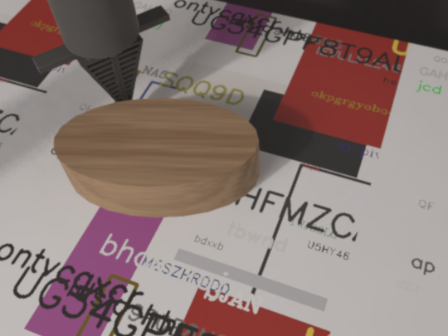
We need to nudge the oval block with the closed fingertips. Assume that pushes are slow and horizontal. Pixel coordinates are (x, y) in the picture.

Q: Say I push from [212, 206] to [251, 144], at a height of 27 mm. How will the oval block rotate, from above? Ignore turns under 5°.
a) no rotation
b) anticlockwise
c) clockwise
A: b
